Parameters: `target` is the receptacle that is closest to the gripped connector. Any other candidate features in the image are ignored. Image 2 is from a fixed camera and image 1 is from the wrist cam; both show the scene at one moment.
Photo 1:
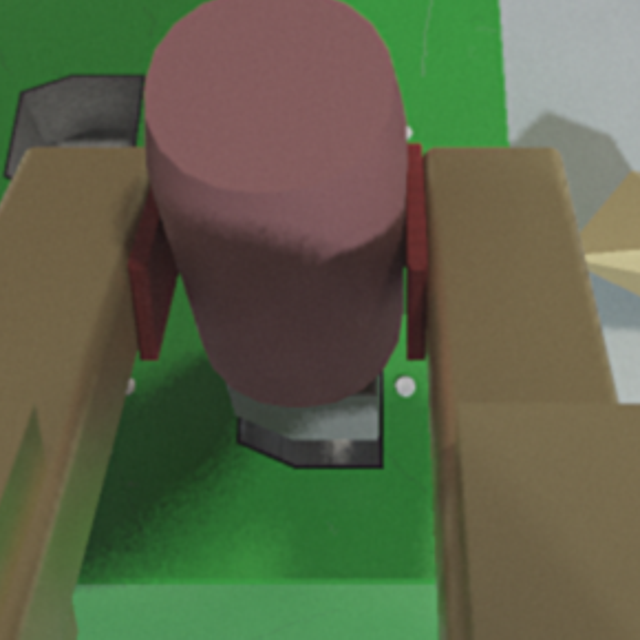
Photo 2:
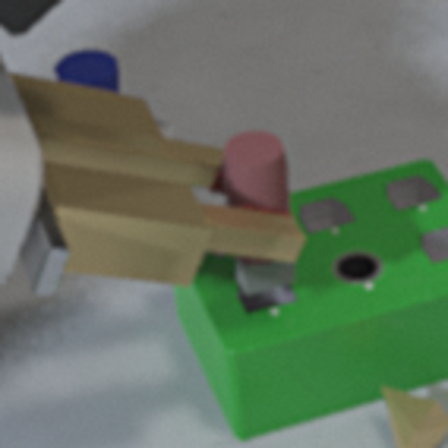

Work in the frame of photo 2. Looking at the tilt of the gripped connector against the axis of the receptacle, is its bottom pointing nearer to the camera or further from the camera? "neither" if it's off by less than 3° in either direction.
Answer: neither

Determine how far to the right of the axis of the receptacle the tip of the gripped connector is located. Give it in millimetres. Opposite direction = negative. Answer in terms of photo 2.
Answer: 0.0

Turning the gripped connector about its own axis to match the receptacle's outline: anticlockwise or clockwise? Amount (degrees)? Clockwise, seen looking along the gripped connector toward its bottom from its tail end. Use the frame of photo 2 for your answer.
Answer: 0°
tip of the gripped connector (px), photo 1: [308, 361]
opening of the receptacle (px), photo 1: [312, 387]
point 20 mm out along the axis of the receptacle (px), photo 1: [301, 310]
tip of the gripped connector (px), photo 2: [263, 275]
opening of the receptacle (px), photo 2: [264, 292]
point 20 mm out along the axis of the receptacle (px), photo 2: [261, 245]
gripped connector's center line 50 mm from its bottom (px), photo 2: [254, 148]
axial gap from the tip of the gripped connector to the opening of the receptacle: 7.4 mm
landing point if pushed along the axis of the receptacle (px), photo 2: [264, 292]
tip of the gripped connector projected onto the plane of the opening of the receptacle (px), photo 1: [312, 387]

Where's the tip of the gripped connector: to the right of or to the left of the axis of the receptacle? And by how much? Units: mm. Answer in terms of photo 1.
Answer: 0.0 mm
